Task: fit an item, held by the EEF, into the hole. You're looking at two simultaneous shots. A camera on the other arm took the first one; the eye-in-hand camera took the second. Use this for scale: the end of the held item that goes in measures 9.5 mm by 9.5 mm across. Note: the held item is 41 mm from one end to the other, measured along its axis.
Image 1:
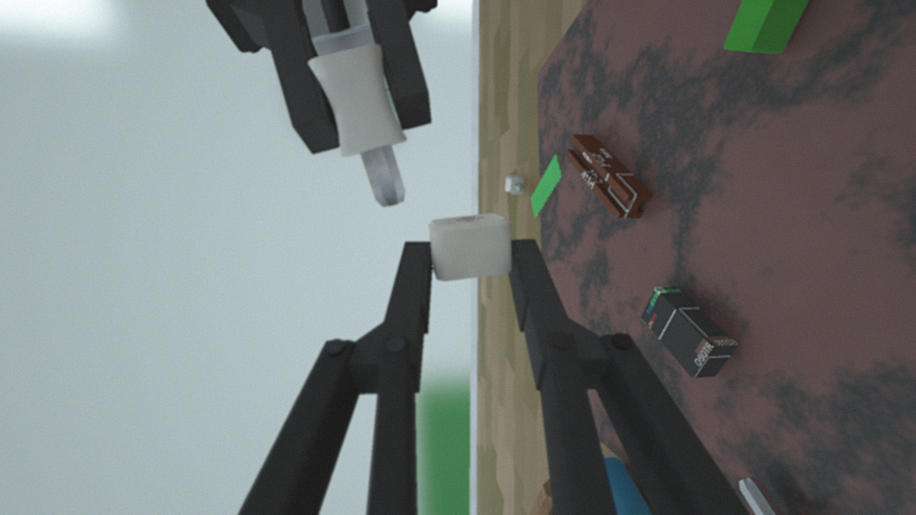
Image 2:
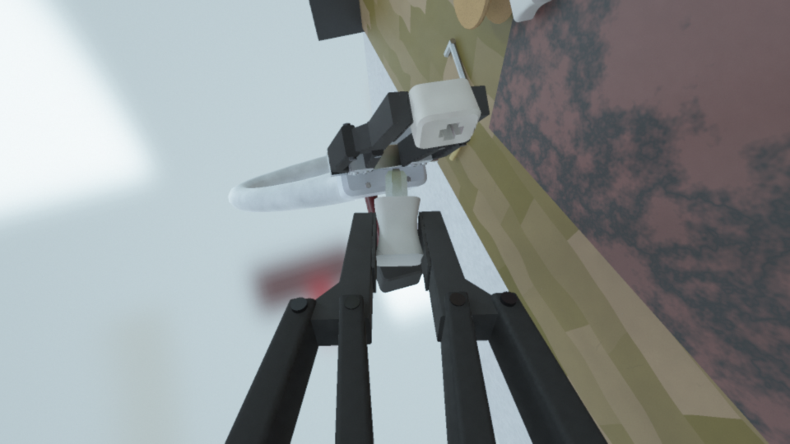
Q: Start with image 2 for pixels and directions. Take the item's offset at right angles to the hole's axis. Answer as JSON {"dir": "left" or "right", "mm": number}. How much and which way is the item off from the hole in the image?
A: {"dir": "left", "mm": 28.3}

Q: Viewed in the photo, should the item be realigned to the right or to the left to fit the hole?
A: Right

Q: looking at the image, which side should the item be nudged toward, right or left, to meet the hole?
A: right

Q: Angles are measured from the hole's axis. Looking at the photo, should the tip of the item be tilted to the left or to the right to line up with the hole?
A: To the left.

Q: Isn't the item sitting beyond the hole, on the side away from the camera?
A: Yes
